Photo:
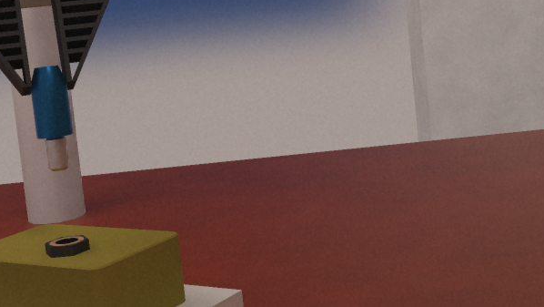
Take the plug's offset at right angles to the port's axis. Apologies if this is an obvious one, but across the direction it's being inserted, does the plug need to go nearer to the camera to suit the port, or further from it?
nearer
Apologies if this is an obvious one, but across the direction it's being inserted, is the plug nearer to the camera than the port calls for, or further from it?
further
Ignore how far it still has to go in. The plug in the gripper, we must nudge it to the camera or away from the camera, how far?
To the camera, 15.7 mm.
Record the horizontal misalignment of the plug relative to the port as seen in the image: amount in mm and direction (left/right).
0.6 mm right
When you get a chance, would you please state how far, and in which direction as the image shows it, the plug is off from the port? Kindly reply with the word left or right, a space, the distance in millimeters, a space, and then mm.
right 0.6 mm
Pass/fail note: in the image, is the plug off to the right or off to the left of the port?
Off to the right
